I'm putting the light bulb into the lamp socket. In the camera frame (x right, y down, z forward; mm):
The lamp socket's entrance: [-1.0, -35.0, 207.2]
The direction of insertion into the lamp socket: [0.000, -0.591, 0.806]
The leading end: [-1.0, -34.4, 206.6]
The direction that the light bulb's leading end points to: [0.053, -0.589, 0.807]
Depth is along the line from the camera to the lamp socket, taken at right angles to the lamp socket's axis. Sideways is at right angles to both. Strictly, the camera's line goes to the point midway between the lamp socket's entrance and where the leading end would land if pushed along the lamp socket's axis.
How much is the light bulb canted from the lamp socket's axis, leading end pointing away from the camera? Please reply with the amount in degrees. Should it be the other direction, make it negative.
0
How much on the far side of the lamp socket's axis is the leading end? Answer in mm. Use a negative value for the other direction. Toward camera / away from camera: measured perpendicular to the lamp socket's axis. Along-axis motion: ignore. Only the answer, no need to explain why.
0.1
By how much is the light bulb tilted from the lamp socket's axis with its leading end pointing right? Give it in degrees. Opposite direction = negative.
3
